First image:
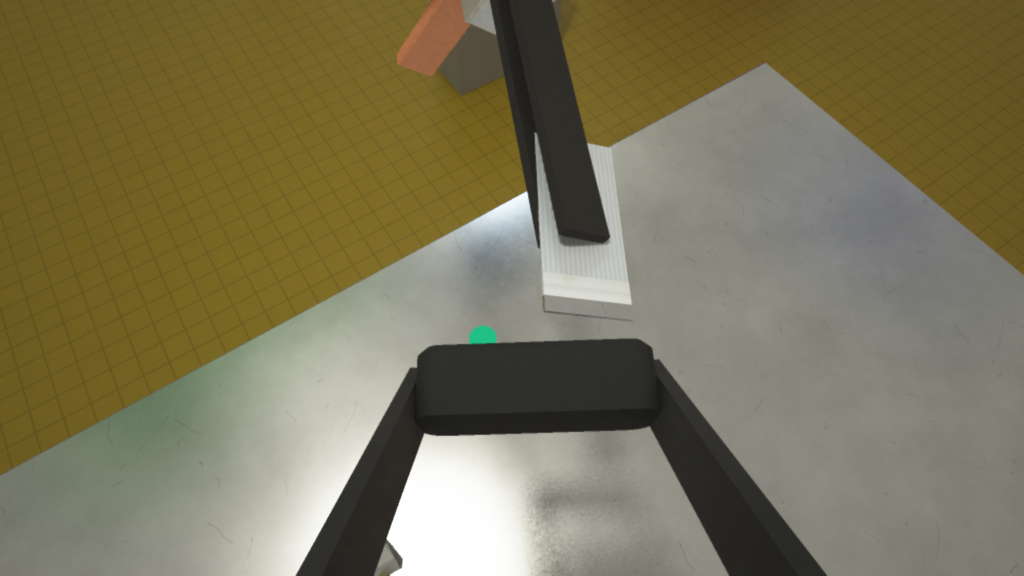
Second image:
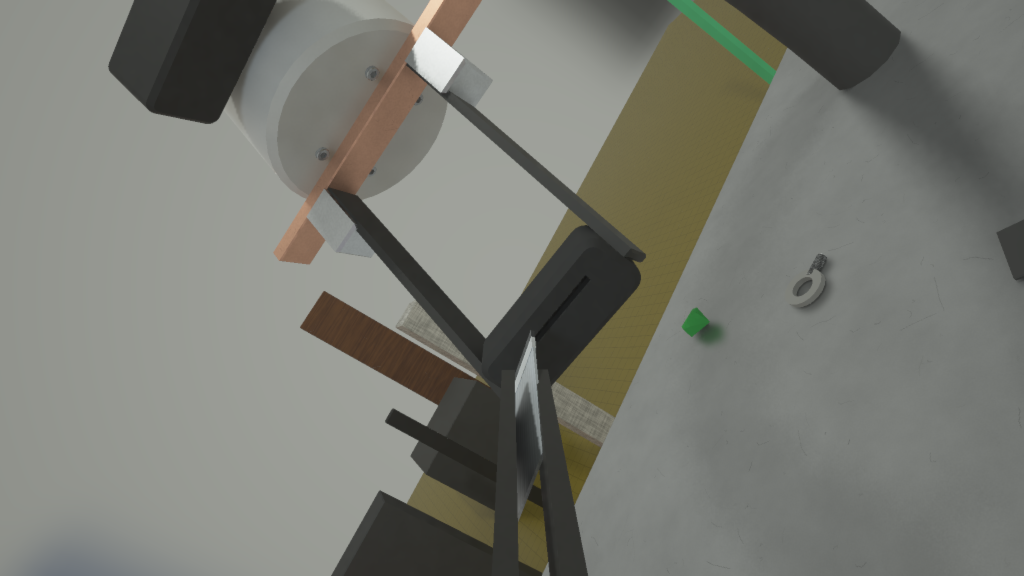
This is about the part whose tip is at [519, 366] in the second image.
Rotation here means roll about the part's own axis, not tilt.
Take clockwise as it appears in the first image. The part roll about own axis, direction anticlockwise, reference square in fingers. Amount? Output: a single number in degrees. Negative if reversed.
18
